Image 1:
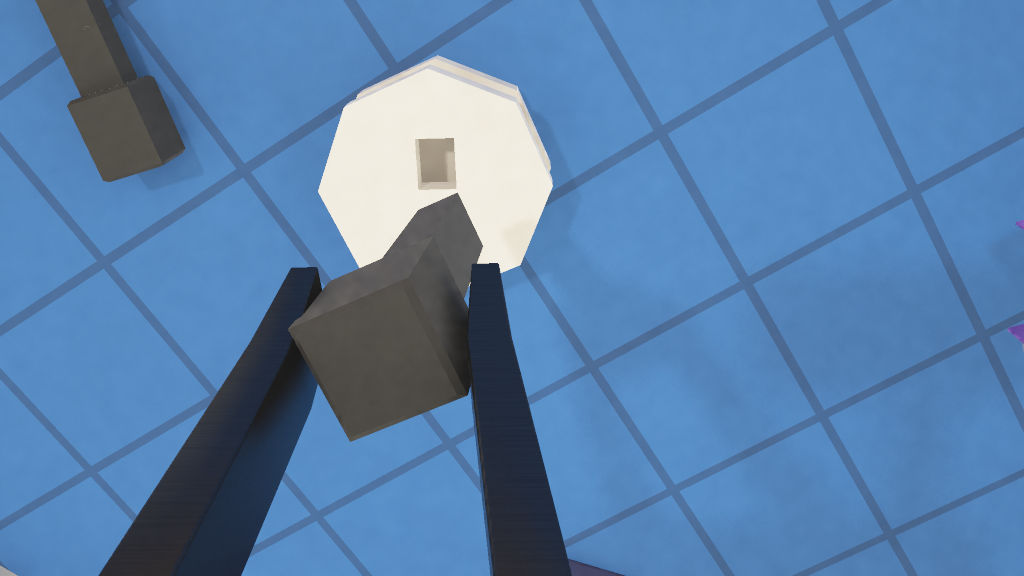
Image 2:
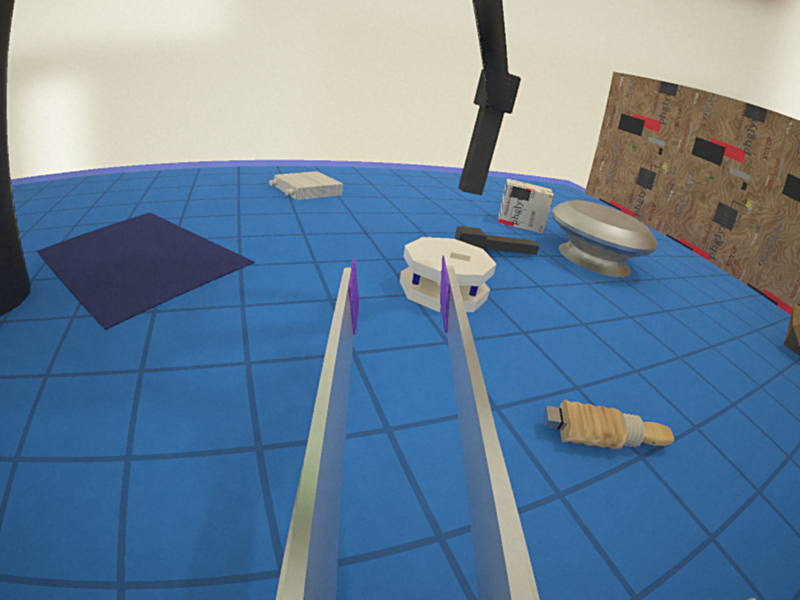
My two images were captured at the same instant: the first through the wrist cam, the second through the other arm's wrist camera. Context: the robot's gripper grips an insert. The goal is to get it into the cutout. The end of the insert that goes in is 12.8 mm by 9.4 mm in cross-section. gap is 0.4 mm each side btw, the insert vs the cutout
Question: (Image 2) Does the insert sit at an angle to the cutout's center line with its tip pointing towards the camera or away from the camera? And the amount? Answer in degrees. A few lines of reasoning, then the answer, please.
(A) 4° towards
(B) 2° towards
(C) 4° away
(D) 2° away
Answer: If it were straight, the insert would be seen about 77° from end-on
It's seen about 79° from end-on
Its back end leans 79 - 77 = 2° away from the camera, so its tip points towards the camera
=> B

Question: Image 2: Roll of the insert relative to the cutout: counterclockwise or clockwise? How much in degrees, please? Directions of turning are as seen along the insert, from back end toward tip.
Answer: 23° counterclockwise

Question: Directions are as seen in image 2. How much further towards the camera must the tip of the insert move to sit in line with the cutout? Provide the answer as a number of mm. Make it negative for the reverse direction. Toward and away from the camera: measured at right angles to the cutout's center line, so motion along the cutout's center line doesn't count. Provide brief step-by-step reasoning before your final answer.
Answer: Image 2: tip at (469, 191), cutout at (460, 256)
Image 1: tip at (450, 227), cutout at (435, 164)
Let g be the gap along the axis, d the offset away from image 2's camera, and s the offset to the right in image 2
s ≈ -2.4 mm
In image 2 it looks 40.6 mm out along the axis: 0.93 g + 0.38 d = 40.6
In image 1 it looks 8.0 mm across the axis (right is positive): -0.92 d - 0.39 s = 8.0
Solving: g = 46.8 mm, d = -7.7 mm
=> -7.7

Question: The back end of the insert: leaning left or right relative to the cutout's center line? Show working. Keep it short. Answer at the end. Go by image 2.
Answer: Tip at (469, 191)
50 mm back along its center line: (490, 113)
If it were straight, that would be at (485, 112)
The difference has a component of 6.0 px right
At about 1.71 px/mm, that's 6.0 / 1.71 = 3.5 mm
Its back end leans asin(3.5 / 50) = 4° that way, so its tip points left
=> right

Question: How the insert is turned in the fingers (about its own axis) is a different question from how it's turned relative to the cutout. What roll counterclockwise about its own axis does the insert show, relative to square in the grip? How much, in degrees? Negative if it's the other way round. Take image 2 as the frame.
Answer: 23

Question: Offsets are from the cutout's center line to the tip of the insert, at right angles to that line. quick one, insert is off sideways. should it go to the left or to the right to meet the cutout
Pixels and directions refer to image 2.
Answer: to the right

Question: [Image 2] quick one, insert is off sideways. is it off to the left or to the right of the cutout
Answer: to the left
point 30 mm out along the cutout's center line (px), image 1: (423, 195)
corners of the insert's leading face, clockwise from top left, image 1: (418, 209), (457, 192), (483, 246), (444, 262)
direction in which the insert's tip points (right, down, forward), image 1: [0.06, -0.30, 0.95]
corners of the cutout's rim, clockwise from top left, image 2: (450, 252), (470, 256), (470, 261), (449, 257)
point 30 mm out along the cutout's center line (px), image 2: (469, 214)
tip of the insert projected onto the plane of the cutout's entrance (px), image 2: (455, 260)
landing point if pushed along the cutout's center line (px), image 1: (465, 173)

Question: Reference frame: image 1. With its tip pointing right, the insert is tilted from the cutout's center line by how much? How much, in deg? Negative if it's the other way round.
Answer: 3
